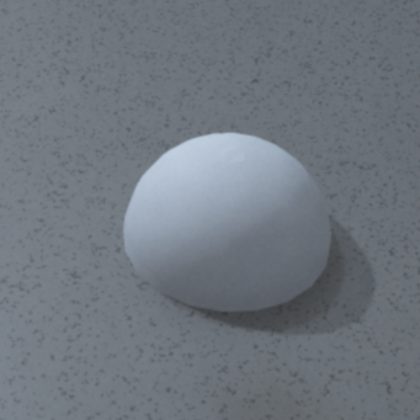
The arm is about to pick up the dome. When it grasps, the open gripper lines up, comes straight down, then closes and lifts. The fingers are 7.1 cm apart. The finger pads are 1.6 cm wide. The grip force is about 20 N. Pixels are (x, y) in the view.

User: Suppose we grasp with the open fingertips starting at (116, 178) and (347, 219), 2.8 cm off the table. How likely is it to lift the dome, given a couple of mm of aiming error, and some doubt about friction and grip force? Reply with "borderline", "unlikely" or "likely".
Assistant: unlikely
